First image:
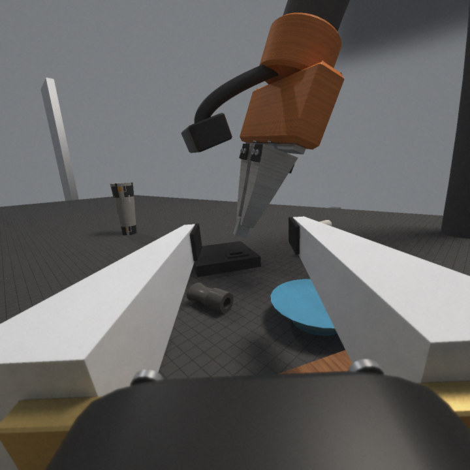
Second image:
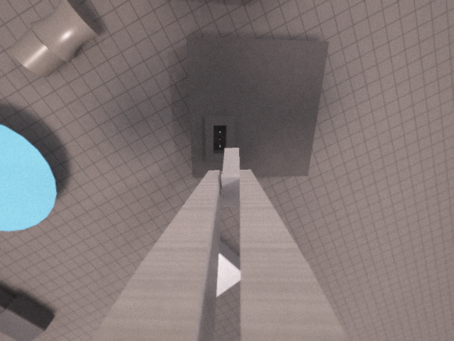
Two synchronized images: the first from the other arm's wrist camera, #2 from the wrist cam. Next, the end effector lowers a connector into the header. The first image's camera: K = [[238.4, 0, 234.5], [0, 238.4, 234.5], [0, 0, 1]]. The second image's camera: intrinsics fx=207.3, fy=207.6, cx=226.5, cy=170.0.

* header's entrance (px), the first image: (236, 253)
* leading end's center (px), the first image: (239, 235)
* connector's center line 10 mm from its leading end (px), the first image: (242, 228)
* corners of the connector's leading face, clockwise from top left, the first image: (232, 233), (244, 235), (246, 237), (234, 235)
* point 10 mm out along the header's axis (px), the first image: (236, 245)
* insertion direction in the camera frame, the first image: [0.05, 0.97, 0.25]
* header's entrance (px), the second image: (220, 139)
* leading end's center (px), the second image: (232, 161)
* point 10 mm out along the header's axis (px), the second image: (221, 143)
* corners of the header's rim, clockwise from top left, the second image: (213, 125), (226, 125), (226, 153), (213, 153)
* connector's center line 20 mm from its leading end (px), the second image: (231, 189)
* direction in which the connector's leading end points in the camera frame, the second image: [0.04, -0.63, 0.78]
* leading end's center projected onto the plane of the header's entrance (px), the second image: (229, 150)
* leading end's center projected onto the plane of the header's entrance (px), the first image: (240, 251)
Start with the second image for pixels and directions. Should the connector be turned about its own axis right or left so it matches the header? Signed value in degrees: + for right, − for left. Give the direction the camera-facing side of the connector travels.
5
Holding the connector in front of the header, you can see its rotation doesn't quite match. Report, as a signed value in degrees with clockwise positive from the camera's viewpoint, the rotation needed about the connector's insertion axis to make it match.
+5 degrees
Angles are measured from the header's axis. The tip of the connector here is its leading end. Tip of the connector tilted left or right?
Right
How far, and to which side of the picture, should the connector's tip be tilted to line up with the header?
7° to the left
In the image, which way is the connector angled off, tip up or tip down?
Tip up
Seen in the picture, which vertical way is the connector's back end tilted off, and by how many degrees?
Down, 19°
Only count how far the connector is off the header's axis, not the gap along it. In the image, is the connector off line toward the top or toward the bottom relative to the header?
Toward the bottom
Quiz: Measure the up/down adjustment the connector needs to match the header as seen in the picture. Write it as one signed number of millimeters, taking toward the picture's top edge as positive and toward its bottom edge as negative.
+7 mm
